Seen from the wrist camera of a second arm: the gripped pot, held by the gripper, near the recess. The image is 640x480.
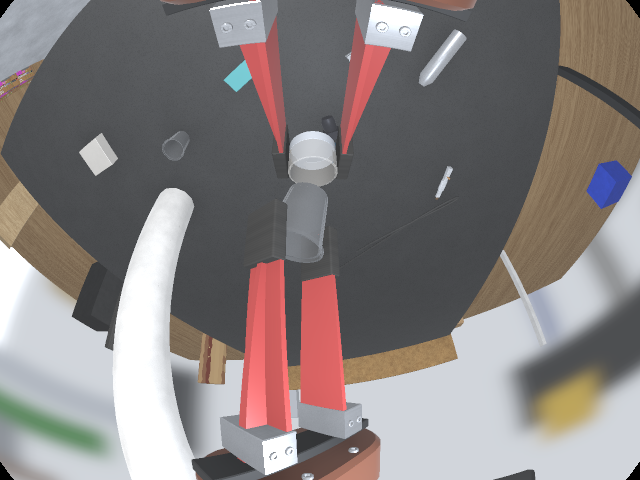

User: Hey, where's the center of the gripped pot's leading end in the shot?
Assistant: (308,196)
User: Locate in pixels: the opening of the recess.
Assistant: (312,173)
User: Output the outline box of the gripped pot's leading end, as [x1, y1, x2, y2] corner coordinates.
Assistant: [289, 182, 327, 208]
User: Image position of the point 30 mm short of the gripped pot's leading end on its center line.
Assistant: (295,236)
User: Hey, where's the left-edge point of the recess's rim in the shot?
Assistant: (289,173)
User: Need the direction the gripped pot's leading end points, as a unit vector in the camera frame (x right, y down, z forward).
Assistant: [0.22, -0.84, 0.49]
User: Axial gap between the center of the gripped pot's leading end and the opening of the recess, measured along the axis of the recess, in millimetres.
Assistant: 16.6 mm
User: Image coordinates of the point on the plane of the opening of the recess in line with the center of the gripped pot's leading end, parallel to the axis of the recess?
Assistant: (308,175)
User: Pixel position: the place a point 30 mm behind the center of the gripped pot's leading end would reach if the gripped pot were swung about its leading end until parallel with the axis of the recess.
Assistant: (308,240)
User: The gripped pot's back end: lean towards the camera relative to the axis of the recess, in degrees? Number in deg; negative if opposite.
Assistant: 7
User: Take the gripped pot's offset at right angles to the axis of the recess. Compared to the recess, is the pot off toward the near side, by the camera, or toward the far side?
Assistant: Toward the far side, 2.7 mm.
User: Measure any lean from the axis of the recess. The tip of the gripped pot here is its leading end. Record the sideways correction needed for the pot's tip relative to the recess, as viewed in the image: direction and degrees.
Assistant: Left, 15°
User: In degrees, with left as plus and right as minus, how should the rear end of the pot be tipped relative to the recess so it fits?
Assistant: -15°
